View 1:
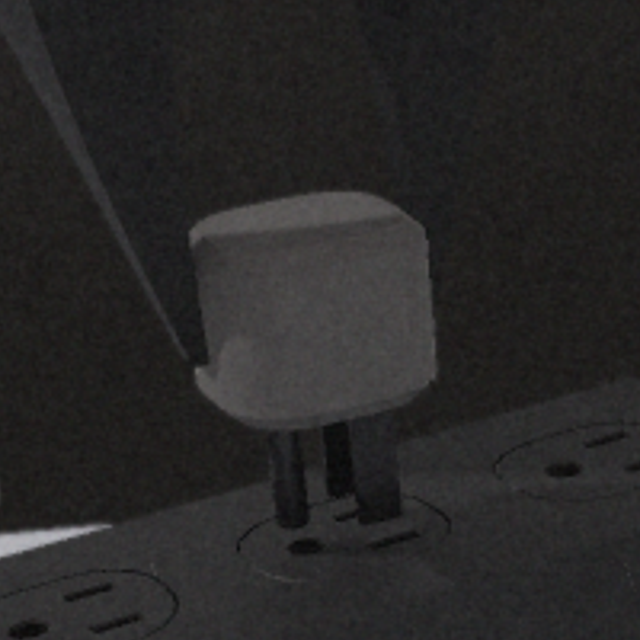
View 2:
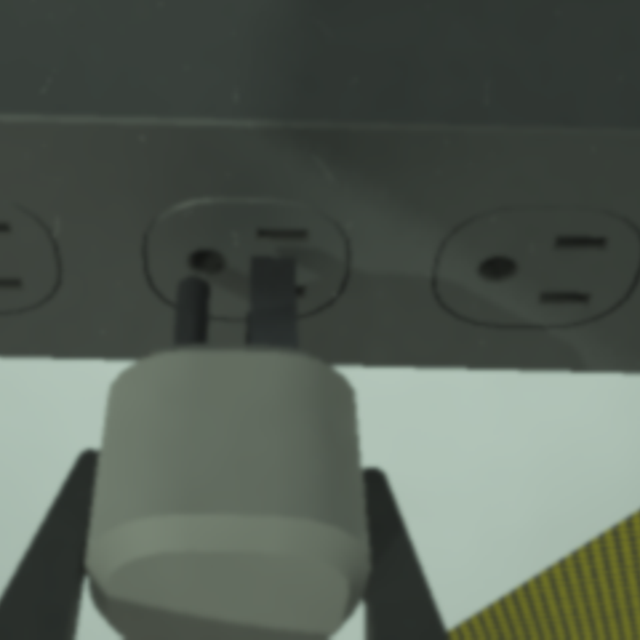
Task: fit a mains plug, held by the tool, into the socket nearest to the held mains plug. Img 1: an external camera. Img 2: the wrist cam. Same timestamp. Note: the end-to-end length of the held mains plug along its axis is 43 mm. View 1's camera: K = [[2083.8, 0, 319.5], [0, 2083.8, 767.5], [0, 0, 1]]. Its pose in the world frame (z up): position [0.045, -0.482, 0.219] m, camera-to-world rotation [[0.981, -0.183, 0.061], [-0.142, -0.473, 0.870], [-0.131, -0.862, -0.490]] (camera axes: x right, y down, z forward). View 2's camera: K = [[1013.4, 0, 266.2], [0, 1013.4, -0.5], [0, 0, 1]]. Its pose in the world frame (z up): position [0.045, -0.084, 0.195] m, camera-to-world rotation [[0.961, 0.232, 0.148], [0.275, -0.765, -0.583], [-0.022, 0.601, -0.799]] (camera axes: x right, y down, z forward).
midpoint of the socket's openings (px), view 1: [343, 535]
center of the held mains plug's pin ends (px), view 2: [234, 285]
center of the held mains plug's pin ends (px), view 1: [331, 515]
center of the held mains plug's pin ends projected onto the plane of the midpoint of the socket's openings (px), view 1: [334, 539]
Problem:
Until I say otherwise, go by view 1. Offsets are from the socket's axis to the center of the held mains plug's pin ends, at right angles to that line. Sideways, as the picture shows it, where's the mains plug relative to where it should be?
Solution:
Too far left
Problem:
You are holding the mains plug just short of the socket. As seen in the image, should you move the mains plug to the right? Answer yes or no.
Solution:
Yes
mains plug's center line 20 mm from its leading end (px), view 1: [316, 383]
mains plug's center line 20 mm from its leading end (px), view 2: [231, 414]
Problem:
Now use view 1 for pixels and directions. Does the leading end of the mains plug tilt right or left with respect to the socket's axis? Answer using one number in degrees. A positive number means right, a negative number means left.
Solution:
-1
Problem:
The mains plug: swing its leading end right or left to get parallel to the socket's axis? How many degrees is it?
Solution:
right, 1°
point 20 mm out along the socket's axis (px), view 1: [326, 406]
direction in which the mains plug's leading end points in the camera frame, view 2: [0.00, -0.60, 0.80]
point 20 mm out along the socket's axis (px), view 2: [240, 386]
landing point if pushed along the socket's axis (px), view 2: [235, 264]
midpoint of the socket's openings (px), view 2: [246, 263]
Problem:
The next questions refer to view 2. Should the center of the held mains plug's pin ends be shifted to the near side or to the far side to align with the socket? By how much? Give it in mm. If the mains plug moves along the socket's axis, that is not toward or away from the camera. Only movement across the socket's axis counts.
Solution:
near side, 0.3 mm
